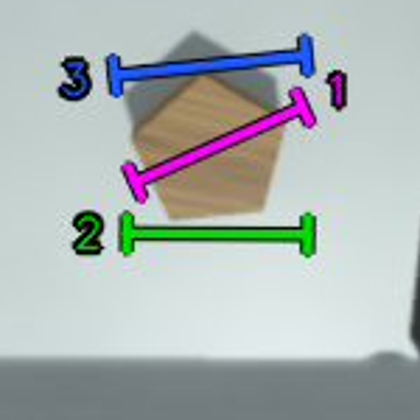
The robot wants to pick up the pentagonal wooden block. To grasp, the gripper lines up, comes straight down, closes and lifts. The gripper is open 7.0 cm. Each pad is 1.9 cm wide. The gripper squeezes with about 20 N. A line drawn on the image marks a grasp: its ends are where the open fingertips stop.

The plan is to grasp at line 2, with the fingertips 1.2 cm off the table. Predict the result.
It slips out as the fingers close.
